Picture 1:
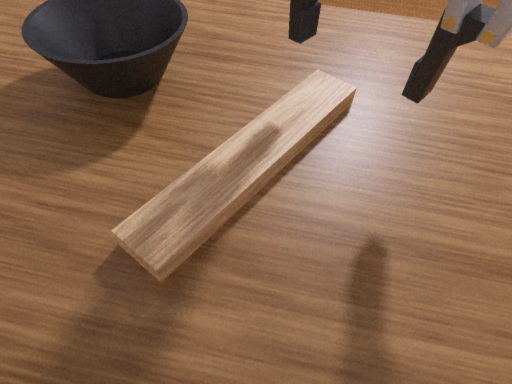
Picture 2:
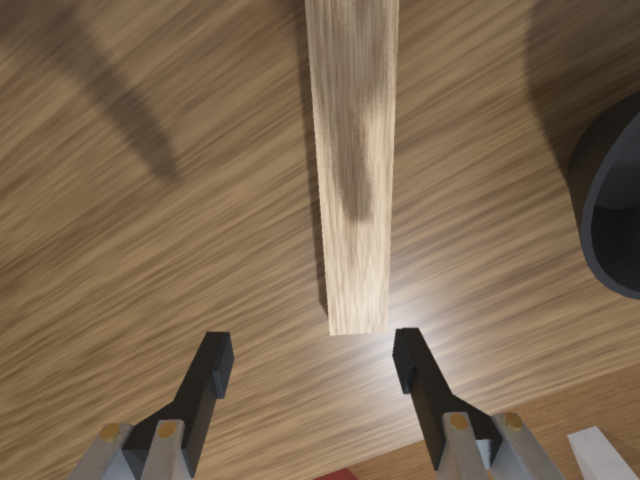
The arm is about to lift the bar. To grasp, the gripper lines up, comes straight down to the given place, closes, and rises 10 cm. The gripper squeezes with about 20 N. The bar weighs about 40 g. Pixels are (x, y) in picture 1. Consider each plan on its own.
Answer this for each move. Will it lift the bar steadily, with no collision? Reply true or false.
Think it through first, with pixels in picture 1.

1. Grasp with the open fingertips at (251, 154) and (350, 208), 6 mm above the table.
Way in: a finger hits the bar at (241, 152).
Answer: false

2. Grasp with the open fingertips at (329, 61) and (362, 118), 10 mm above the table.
Way in: clear.
The fingers overlap it by 3 mm from their tips.
They meet a corner or a slope.
That's too steep for friction to hold.
Answer: false

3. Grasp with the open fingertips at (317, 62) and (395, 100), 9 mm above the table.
Way in: clear.
Between the pads: nothing. They close 4 mm to the side of it.
Answer: false
